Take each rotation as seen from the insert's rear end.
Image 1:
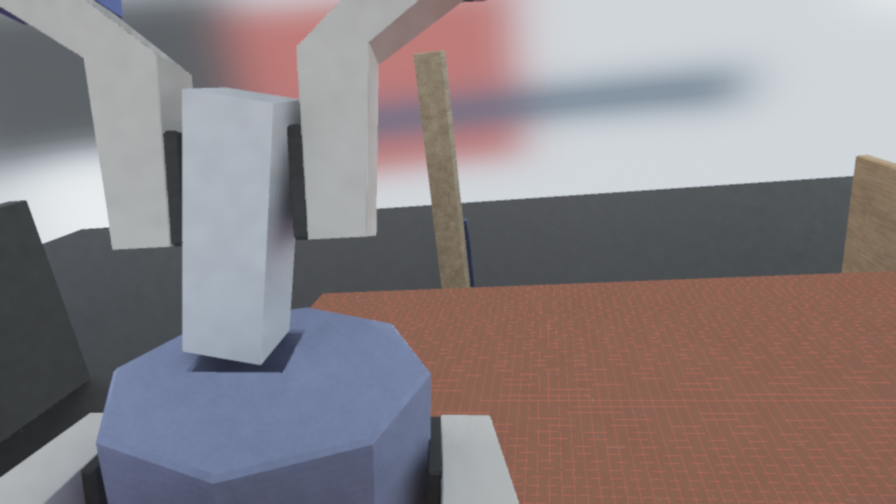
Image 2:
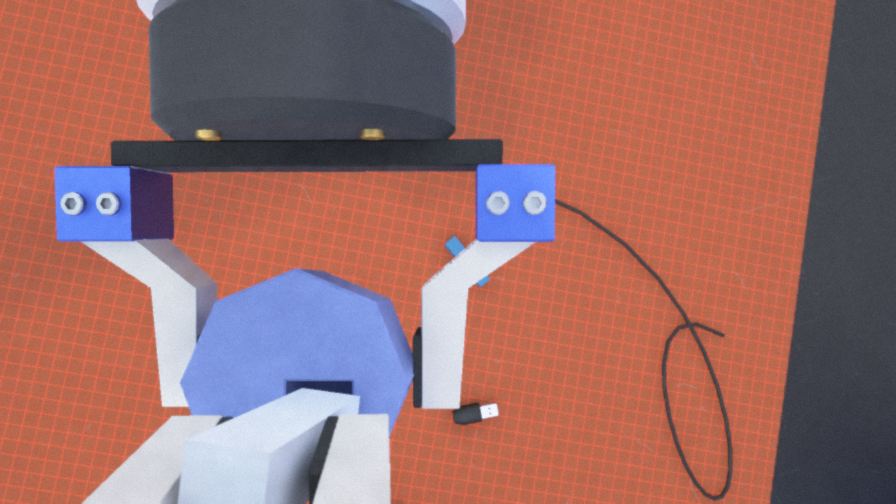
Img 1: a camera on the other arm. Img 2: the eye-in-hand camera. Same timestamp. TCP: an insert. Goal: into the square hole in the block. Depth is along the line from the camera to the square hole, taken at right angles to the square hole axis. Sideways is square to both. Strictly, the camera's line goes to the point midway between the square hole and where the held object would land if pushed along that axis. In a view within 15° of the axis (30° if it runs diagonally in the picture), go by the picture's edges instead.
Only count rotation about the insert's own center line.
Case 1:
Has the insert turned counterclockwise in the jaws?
no
